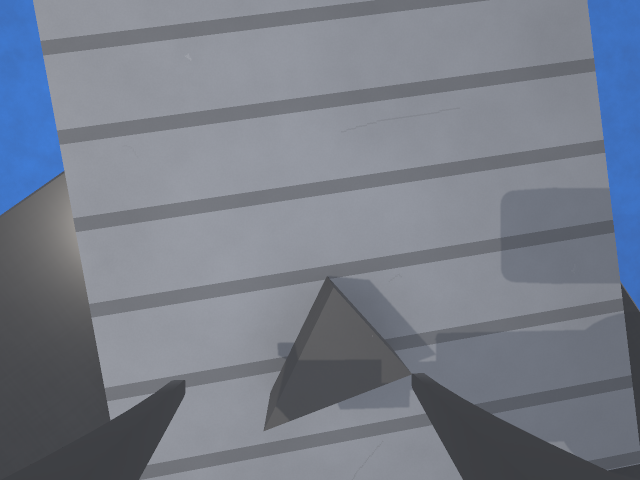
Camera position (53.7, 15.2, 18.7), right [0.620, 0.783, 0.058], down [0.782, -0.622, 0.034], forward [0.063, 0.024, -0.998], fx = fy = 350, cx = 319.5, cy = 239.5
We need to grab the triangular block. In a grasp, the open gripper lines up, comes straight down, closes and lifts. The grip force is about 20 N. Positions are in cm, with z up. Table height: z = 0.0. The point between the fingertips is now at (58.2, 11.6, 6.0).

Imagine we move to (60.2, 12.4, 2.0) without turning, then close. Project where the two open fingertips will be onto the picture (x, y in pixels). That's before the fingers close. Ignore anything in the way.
(251, 369) and (421, 365)

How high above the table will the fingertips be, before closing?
2.0 cm

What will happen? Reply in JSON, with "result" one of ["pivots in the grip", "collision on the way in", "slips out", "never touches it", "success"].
{"result": "success"}

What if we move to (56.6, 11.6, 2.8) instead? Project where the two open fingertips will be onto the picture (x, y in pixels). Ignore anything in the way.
(186, 327) and (368, 323)

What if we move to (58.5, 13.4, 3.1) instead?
(242, 335) and (424, 331)
